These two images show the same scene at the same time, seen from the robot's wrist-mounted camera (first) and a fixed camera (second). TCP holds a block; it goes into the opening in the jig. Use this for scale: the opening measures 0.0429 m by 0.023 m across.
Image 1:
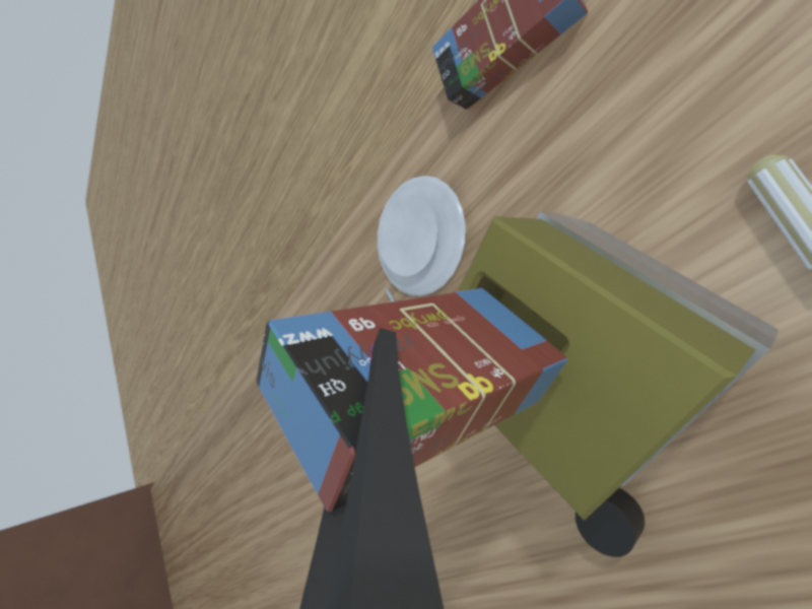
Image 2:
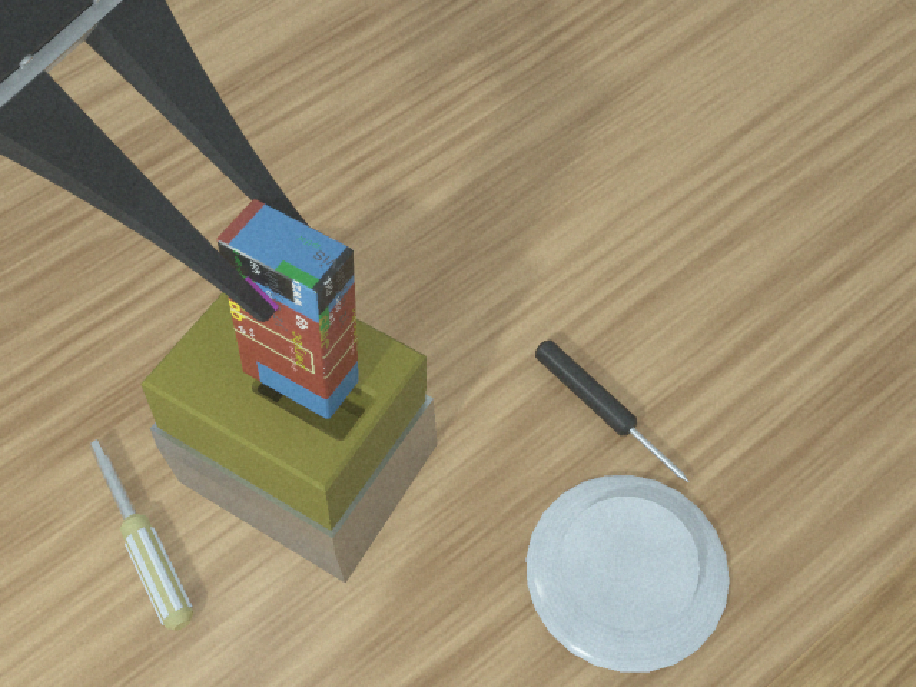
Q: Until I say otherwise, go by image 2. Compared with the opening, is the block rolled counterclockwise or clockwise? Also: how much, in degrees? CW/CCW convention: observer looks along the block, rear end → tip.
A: Counterclockwise, 0.5°
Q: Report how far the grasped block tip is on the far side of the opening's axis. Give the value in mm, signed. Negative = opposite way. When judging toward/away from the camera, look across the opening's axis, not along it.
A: 4
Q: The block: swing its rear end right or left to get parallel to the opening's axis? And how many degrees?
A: Left, 1.1°
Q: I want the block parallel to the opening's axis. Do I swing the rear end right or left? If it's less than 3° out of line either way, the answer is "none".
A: none
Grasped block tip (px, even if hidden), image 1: [508, 342]
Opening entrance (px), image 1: [505, 329]
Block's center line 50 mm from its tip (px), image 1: [409, 374]
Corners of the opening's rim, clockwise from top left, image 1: [480, 274], [565, 342], [533, 388], [457, 318]
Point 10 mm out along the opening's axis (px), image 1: [490, 333]
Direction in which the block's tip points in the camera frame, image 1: [0.74, -0.12, 0.66]
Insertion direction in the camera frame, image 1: [0.73, -0.12, 0.67]
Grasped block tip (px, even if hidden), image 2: [300, 375]
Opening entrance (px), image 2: [314, 391]
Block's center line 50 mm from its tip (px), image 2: [292, 304]
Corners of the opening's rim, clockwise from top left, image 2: [288, 347], [374, 395], [342, 437], [254, 387]
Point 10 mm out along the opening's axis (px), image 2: [313, 378]
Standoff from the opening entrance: 7 mm
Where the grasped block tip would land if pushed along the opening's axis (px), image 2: [302, 384]
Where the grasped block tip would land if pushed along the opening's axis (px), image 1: [517, 339]
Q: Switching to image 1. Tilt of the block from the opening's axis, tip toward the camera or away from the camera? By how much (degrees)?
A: Toward, 1.1°
